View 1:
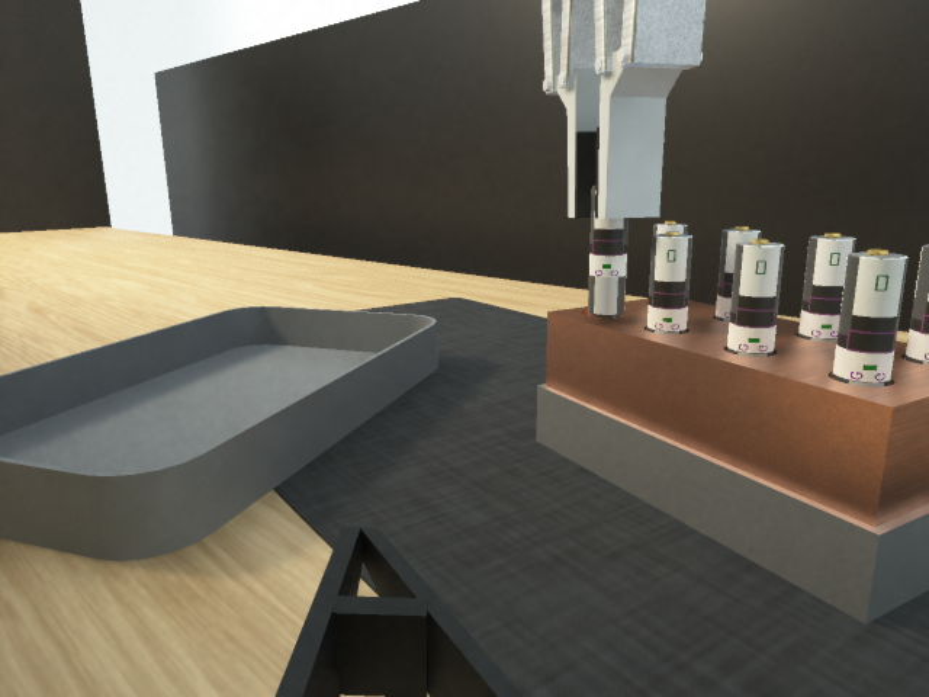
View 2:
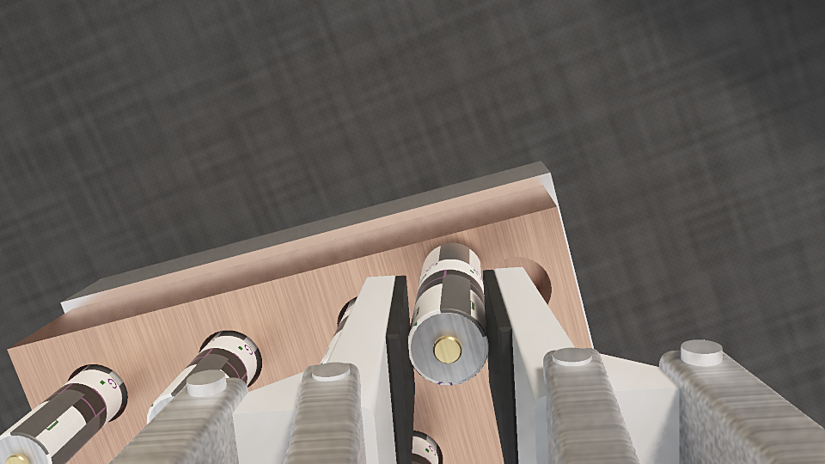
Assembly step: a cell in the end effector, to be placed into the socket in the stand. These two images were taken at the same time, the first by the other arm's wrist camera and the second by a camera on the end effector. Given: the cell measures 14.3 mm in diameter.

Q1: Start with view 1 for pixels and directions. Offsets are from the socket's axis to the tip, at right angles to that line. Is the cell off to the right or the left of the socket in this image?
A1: The right
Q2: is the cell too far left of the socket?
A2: no
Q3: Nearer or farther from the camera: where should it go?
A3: farther
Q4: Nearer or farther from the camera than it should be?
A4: nearer
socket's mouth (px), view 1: [600, 312]
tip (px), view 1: [605, 314]
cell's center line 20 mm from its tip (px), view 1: [607, 263]
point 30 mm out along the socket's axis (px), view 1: [603, 241]
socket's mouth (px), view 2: [517, 290]
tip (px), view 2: [452, 271]
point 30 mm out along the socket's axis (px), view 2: [527, 332]
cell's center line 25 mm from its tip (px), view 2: [450, 303]
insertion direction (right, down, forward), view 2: [0.07, -0.22, 0.97]
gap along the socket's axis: 2.8 mm
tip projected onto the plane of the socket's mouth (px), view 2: [452, 268]
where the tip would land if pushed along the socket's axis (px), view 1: [605, 320]
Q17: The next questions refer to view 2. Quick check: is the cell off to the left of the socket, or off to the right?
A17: It's off to the left.
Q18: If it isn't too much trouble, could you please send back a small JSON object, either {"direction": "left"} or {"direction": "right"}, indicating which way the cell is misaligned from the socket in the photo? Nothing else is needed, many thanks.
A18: {"direction": "left"}
